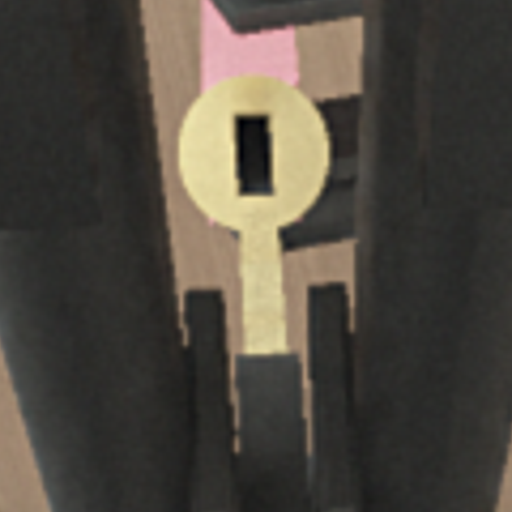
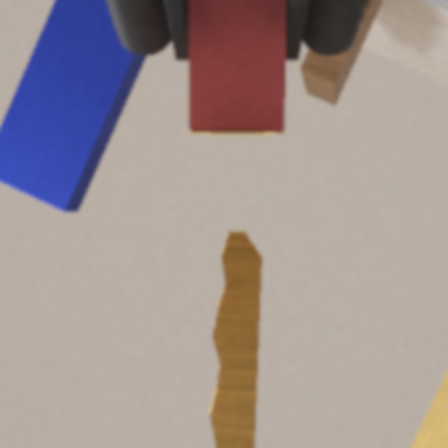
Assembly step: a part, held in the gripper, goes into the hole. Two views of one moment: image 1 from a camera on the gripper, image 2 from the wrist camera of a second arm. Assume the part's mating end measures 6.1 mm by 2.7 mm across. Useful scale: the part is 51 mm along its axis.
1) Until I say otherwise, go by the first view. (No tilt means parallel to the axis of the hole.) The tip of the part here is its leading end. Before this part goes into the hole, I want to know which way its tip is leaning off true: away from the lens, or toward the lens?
Away from the lens
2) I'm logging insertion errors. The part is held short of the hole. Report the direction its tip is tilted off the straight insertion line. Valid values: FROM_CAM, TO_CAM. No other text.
FROM_CAM
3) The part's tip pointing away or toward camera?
away
